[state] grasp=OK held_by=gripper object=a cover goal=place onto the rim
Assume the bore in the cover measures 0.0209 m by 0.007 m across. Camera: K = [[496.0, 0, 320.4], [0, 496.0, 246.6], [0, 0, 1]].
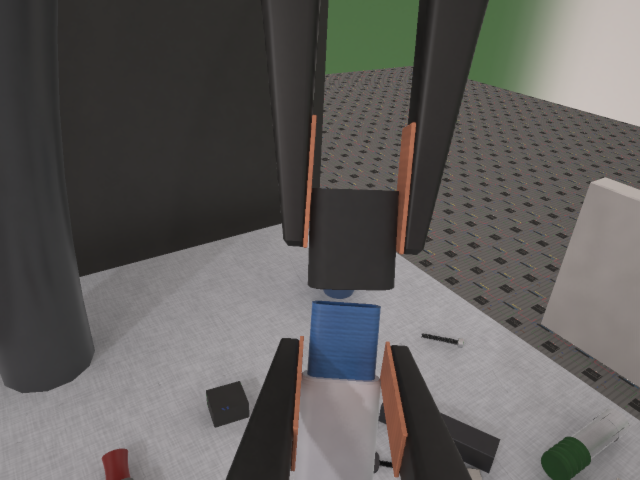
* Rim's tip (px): (346, 304)
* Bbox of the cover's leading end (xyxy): [307, 282, 393, 290]
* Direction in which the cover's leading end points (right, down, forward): [-0.03, 0.99, 0.11]
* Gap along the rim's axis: 6 mm
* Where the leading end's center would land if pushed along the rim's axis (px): (349, 306)
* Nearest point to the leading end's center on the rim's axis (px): (348, 284)

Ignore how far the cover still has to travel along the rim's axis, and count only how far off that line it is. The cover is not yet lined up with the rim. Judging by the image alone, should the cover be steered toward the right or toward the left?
Toward the left

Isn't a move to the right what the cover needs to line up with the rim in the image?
No

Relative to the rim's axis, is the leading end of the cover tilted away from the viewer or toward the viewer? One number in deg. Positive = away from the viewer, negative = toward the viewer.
+2

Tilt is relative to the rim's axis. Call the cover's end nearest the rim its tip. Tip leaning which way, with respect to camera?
Away from the camera.

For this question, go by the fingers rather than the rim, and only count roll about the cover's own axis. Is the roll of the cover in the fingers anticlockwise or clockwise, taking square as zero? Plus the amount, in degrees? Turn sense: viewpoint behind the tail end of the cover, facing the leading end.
4° anticlockwise

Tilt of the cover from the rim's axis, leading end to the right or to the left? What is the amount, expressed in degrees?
2° right

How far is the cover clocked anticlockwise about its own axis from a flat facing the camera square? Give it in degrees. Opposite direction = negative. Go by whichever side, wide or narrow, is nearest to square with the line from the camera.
+9
